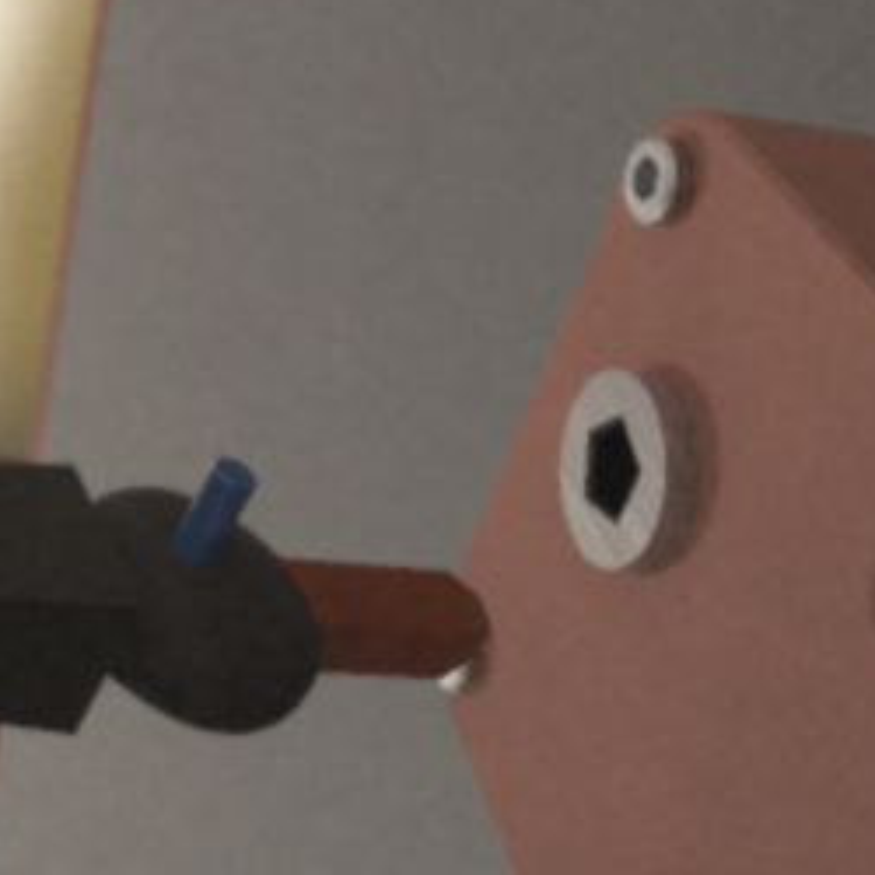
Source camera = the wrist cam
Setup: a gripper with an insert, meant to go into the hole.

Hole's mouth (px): [610, 467]
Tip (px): [470, 623]
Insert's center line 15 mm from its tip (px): [232, 607]
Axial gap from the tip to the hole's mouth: 12.2 mm
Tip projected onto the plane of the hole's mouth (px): [690, 657]

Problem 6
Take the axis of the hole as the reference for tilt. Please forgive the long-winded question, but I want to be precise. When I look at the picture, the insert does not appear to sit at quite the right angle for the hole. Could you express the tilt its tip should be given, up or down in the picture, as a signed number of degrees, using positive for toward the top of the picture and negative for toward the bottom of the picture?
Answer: -3°

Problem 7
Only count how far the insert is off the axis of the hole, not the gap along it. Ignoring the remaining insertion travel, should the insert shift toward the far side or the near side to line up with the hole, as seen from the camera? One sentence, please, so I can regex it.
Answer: It should shift toward the far side.

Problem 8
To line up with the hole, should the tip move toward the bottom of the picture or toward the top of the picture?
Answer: Up

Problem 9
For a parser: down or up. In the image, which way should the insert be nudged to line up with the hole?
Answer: up

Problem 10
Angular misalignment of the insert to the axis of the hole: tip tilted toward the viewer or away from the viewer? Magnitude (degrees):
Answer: Away, 16 degrees

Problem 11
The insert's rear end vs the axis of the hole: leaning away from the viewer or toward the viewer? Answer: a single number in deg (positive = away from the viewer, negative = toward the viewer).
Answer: -16
